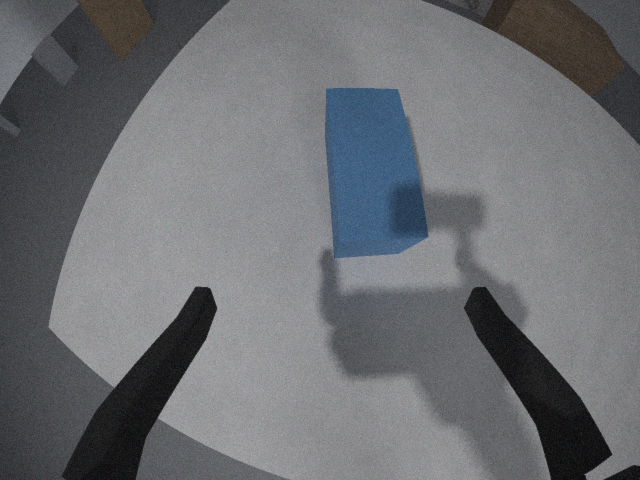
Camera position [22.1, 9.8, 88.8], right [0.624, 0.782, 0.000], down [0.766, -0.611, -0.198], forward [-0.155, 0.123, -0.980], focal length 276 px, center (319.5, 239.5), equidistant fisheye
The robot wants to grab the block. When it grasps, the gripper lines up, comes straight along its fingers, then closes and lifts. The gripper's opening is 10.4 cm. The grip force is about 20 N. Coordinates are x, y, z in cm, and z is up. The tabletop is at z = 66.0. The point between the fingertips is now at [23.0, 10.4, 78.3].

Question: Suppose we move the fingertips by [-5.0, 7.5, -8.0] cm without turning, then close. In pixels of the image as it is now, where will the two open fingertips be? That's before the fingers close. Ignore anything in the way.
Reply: [299, 178] and [435, 183]

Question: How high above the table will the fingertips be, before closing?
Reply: 4.3 cm

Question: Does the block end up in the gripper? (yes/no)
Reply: yes
